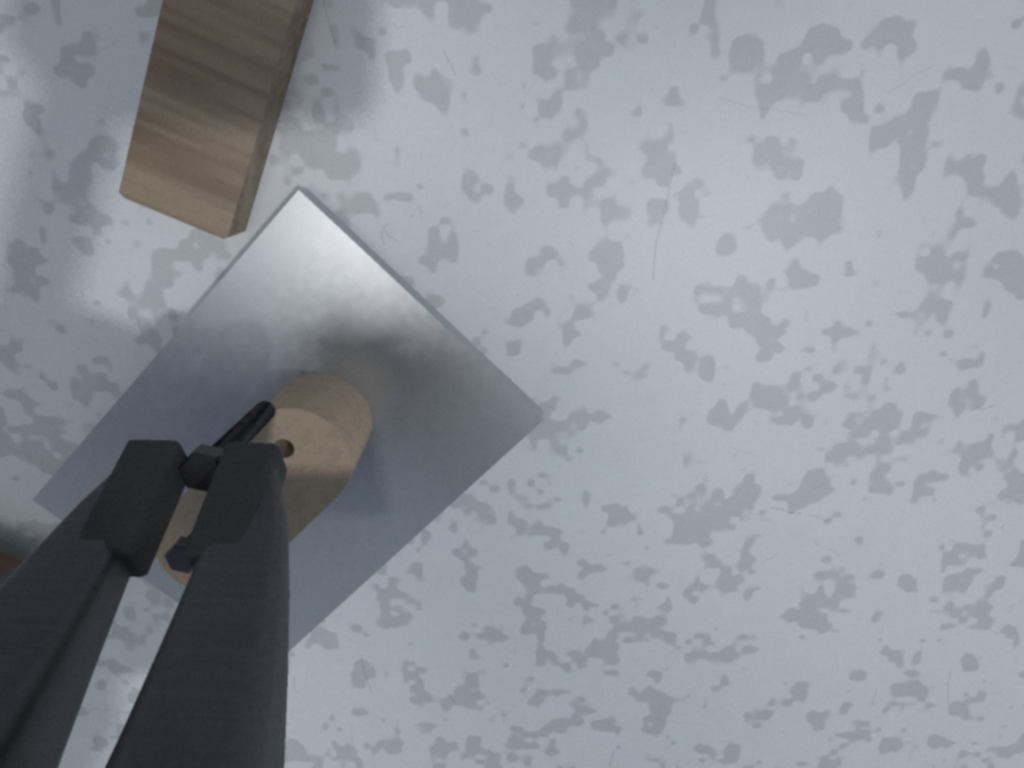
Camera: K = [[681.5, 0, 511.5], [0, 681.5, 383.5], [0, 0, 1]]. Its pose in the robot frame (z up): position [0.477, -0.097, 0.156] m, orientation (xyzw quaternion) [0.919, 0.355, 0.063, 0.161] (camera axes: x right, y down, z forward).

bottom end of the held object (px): [265, 410]
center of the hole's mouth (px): [283, 448]
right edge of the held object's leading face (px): [276, 409]
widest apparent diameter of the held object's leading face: 21 px
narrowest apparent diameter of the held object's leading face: 18 px
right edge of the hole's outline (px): [294, 448]
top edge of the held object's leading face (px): [264, 400]
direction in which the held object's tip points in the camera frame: [-0.02, -0.29, 0.96]
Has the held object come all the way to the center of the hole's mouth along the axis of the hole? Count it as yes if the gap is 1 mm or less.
no
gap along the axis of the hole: 7.5 mm
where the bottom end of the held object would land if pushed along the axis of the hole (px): [278, 395]
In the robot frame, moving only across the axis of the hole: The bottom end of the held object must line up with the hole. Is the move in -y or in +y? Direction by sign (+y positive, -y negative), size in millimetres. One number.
-8.8
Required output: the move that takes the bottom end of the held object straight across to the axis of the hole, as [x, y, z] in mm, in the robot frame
[7.7, -8.8, 0.0]
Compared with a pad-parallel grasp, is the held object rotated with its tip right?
no
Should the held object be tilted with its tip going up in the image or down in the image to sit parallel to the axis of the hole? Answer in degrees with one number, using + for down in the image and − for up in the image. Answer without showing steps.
-3
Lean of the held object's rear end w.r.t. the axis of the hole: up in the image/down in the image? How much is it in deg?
3° up
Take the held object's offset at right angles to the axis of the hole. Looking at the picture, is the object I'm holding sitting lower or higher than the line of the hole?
higher
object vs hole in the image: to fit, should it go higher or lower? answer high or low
low
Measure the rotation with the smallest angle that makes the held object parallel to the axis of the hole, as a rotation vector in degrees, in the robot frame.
[3, 2, 0]
